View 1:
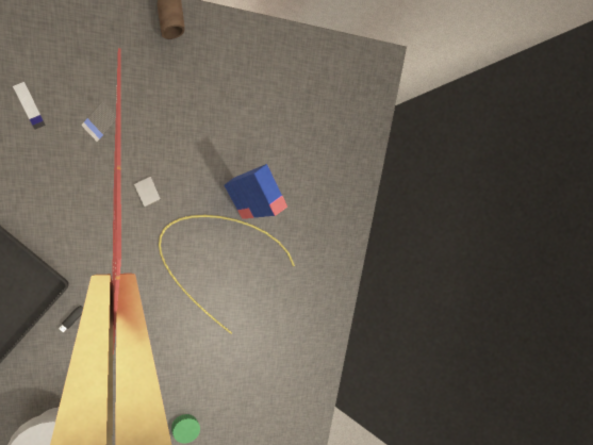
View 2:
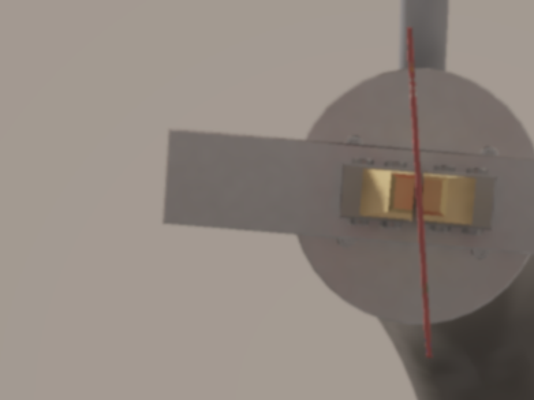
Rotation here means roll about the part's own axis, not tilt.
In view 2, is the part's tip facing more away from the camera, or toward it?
toward

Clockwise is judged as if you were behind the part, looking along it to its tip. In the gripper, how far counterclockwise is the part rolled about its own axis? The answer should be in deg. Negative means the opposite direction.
-8

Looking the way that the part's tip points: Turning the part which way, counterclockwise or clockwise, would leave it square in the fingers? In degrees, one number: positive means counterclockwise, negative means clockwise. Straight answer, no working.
8

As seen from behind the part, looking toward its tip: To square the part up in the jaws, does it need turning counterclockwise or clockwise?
counterclockwise
